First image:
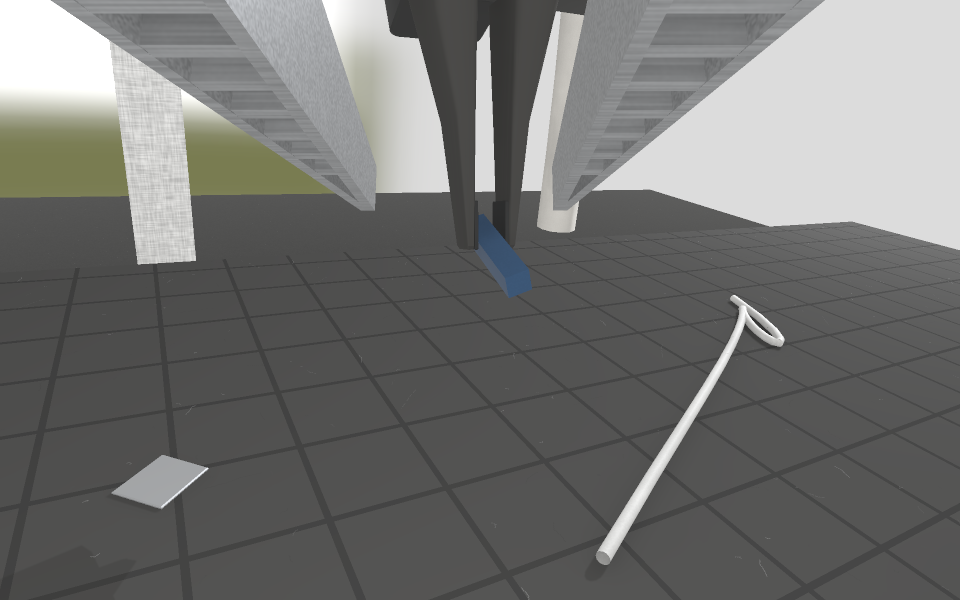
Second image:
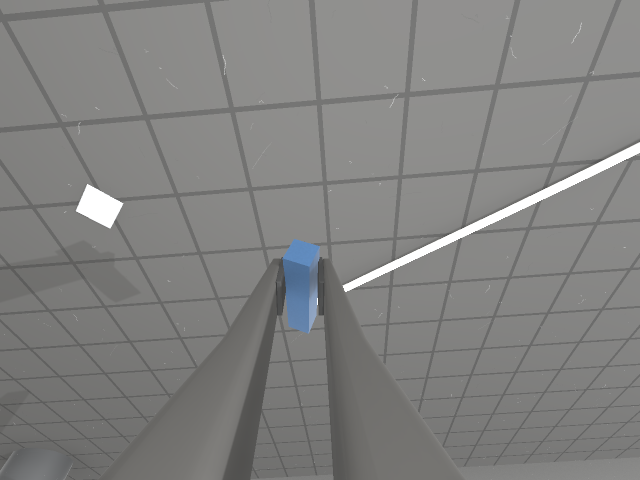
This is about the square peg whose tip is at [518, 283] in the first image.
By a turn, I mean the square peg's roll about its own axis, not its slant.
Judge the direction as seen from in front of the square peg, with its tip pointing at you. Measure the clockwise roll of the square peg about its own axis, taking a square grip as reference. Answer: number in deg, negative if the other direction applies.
-21
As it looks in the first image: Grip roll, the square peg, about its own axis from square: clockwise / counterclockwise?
Counterclockwise
